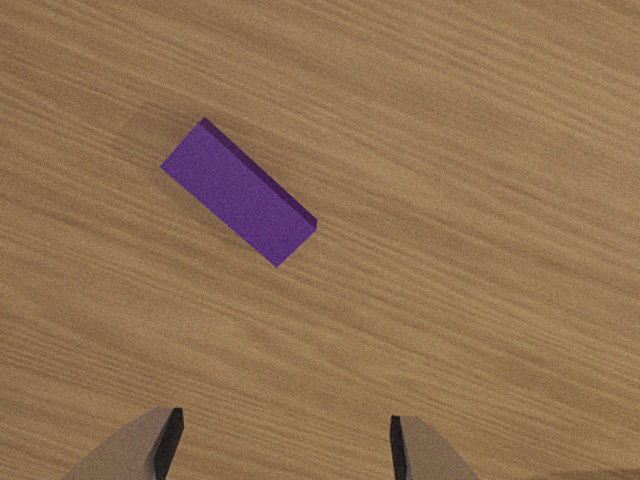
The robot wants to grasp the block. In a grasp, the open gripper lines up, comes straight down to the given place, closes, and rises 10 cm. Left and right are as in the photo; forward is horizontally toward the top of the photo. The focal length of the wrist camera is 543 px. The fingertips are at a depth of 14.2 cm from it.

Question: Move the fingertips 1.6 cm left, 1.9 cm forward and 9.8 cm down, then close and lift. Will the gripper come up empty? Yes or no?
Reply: No

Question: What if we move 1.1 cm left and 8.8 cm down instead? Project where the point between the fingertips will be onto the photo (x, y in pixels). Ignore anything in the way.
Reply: (278, 273)
